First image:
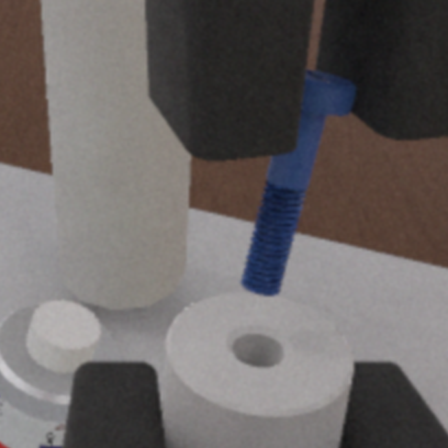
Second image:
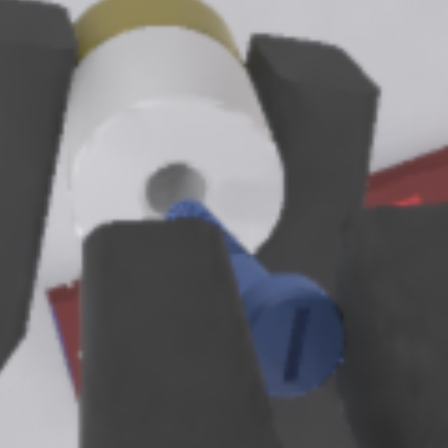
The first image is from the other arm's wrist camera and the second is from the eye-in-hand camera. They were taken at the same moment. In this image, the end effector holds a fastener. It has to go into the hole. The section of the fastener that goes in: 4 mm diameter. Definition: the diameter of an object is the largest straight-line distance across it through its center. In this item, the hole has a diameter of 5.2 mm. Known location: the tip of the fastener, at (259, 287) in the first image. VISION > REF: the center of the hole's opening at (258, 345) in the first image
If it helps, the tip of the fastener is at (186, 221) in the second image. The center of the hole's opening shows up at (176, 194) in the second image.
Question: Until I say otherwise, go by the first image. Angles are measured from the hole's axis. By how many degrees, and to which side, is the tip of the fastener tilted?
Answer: 7° to the left

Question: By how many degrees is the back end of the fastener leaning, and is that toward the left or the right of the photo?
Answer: 7°, toward the right.

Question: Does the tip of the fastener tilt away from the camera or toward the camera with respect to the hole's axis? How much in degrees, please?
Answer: 14° toward
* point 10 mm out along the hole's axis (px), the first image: (268, 261)
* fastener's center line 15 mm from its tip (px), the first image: (297, 139)
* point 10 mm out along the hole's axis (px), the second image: (193, 264)
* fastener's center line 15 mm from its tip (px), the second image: (260, 305)
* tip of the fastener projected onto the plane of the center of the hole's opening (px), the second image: (176, 181)
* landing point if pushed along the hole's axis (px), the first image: (253, 337)

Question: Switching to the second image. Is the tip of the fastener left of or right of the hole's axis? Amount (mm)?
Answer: 0 mm

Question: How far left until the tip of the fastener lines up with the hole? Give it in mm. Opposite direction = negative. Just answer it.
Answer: 0
